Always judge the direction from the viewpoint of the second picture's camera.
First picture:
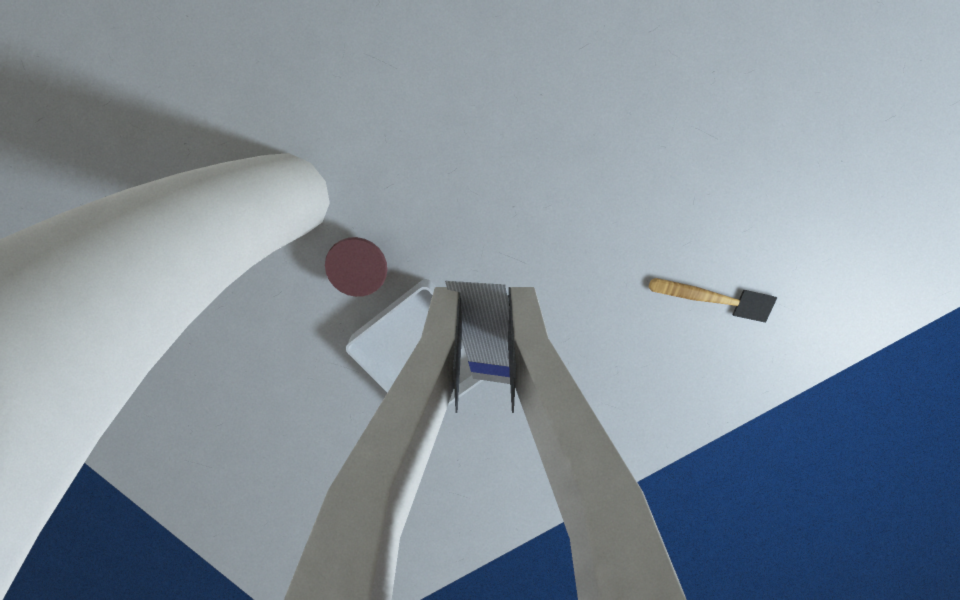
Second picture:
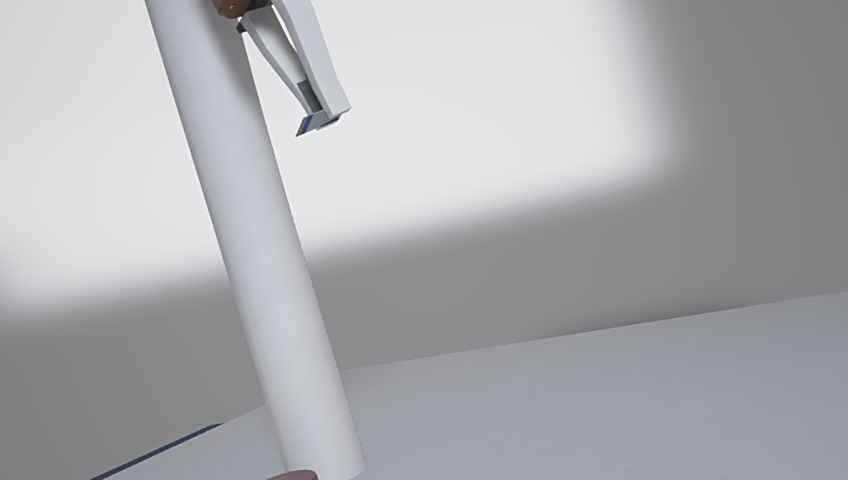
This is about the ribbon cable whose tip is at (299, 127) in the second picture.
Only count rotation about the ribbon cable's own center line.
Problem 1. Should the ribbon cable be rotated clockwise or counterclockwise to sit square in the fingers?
clockwise
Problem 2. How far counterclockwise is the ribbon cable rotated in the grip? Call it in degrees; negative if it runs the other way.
19
